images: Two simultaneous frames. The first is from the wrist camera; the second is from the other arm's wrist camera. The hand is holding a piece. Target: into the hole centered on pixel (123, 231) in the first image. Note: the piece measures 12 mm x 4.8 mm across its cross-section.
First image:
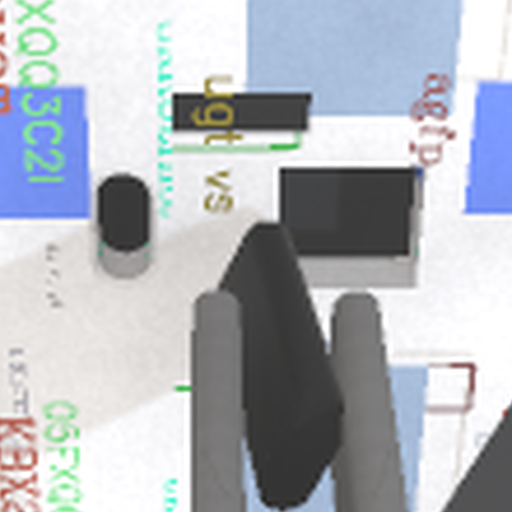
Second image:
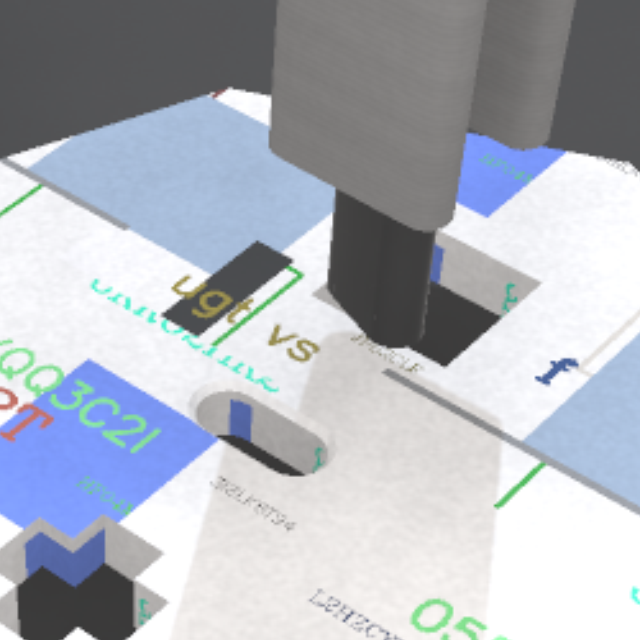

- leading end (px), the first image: (251, 270)
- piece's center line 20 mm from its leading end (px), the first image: (281, 377)
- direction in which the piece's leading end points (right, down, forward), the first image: [-0.12, -0.52, 0.85]
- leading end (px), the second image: (374, 309)
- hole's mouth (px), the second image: (261, 426)
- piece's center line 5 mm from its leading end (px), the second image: (379, 259)
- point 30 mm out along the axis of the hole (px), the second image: (278, 133)
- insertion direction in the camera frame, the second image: [0.04, 0.64, 0.77]
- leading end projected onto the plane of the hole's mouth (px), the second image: (368, 355)
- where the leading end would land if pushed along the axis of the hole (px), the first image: (248, 242)

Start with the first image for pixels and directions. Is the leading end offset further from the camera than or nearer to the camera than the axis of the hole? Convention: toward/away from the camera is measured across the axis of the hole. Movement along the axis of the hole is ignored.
further

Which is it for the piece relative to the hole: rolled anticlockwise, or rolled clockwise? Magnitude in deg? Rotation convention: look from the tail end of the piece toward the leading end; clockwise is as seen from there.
26° clockwise

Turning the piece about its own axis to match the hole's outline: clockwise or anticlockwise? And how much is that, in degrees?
26° anticlockwise

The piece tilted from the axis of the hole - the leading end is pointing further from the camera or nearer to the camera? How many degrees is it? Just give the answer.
4° further

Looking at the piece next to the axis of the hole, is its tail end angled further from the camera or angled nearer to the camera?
nearer

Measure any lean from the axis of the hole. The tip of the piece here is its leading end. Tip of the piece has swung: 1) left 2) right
1

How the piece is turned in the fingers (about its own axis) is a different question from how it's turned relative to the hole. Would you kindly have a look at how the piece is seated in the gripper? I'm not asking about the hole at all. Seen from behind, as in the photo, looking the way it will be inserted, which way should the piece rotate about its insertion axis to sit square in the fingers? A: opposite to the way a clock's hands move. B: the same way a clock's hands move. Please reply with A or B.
A

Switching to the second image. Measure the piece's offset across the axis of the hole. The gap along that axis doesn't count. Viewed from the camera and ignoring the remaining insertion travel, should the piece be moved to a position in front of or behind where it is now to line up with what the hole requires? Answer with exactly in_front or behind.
in_front

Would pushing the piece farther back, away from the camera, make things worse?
Yes
